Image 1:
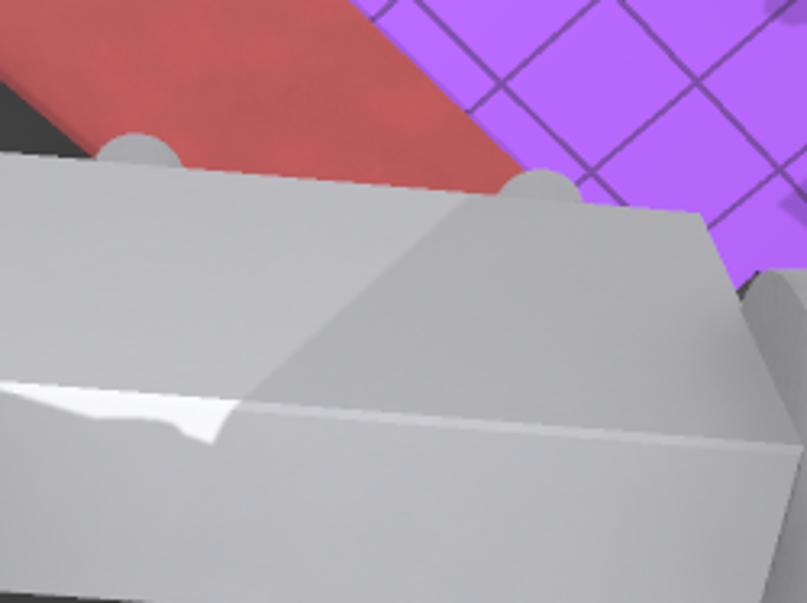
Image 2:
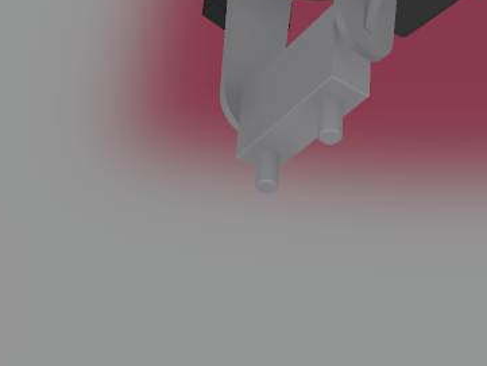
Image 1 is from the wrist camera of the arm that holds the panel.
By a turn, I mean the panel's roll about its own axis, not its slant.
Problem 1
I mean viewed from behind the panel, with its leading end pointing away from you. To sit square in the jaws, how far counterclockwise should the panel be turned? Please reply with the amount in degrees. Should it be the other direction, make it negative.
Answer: 6
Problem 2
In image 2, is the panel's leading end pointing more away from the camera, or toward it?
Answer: toward
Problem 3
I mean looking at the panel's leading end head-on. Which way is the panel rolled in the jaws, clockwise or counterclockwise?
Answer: counterclockwise
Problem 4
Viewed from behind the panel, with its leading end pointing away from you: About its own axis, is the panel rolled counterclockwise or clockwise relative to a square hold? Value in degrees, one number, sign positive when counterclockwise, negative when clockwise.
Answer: -6
